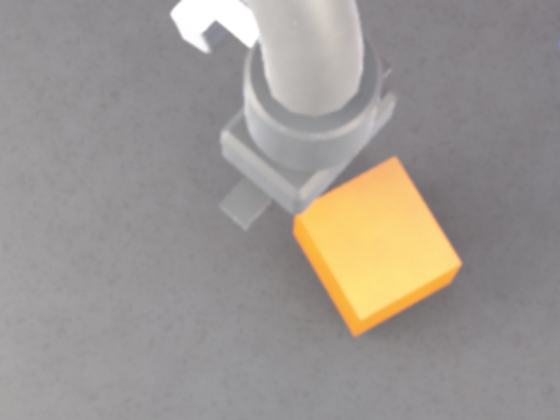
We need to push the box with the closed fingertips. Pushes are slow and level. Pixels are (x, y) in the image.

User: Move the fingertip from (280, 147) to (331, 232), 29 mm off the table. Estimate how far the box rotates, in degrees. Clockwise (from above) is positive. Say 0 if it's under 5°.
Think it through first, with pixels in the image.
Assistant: In the image, it goes mostly down.
The center of mass is at (374, 247).
The push's line passes left of the center of mass.
Pushing down, left of the center of mass, turns it counterclockwise.
Answer: -16
